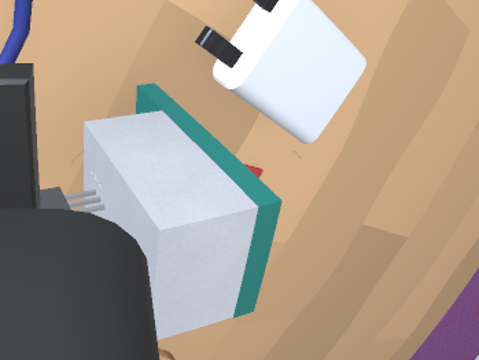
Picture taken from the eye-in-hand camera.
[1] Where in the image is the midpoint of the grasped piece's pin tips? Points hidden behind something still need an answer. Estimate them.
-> x=100, y=199
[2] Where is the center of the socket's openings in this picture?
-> x=95, y=176
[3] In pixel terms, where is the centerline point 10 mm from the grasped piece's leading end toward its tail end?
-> x=62, y=206
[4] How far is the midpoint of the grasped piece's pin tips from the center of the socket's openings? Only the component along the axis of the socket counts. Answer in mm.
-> 1.3 mm
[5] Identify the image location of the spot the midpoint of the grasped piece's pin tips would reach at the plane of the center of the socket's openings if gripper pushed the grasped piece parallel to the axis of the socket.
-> x=104, y=198
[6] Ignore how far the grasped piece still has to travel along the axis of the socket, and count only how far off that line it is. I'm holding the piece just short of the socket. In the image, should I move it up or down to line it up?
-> up
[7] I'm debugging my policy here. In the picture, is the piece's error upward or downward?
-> Downward
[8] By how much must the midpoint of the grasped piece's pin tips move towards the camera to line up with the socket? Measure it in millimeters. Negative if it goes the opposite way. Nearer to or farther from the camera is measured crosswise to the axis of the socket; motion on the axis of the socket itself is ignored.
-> -5.1
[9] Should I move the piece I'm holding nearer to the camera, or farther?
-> I should move it farther.
